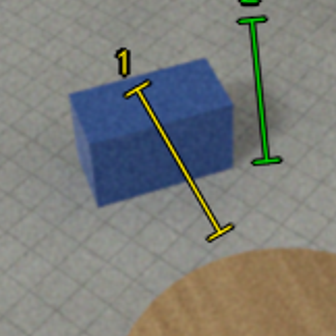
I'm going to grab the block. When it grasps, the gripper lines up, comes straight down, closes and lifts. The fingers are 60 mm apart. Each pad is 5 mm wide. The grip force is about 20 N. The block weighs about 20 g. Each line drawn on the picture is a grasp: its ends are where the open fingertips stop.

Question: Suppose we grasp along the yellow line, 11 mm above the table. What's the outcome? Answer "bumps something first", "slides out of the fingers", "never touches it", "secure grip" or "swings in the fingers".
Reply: secure grip
